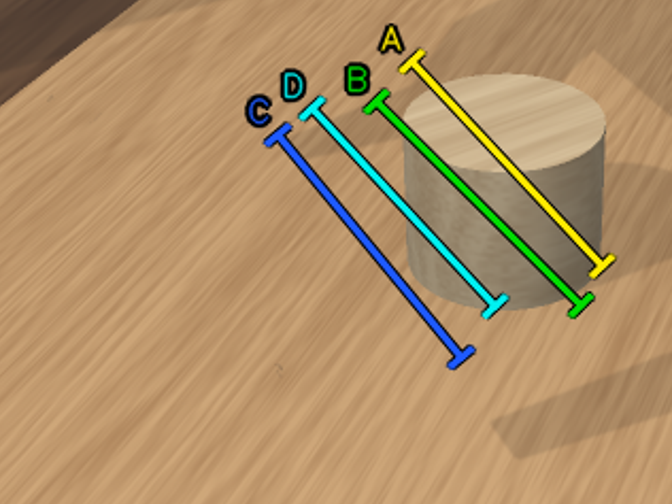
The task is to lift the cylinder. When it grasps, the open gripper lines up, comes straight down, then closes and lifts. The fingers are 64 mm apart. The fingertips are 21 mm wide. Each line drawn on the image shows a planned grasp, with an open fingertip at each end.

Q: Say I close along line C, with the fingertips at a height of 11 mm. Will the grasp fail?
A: Yes.
